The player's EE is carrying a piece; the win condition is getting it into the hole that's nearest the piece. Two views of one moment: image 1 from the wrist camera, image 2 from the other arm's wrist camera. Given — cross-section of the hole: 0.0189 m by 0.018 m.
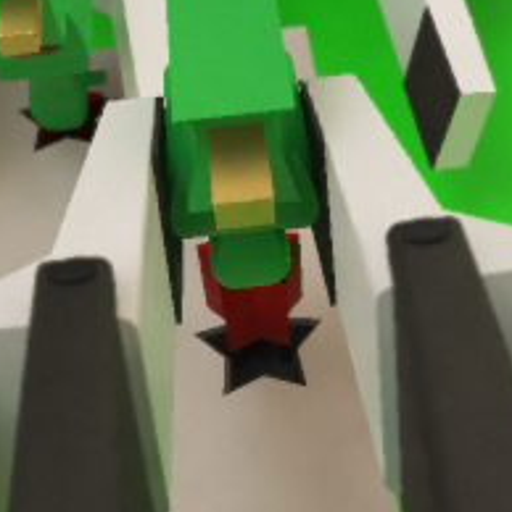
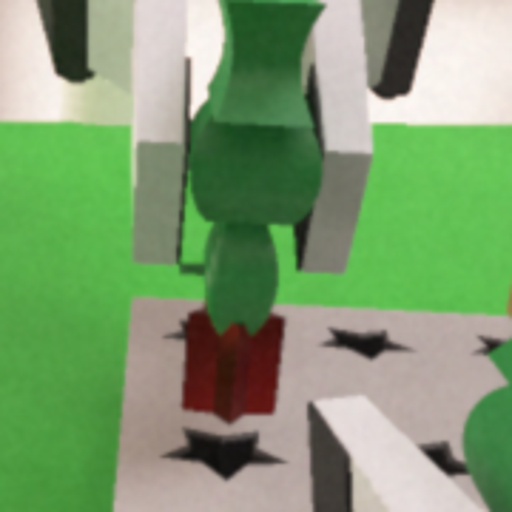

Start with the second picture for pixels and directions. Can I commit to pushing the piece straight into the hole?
Yes. It's lined up and straight, so slide it straight in.
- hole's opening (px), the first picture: (259, 344)
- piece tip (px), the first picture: (256, 316)
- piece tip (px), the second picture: (227, 406)
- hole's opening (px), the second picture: (223, 451)
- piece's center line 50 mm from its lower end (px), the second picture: (255, 89)
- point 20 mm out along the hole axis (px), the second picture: (233, 339)
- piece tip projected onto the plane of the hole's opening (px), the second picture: (223, 451)
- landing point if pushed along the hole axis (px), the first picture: (259, 344)
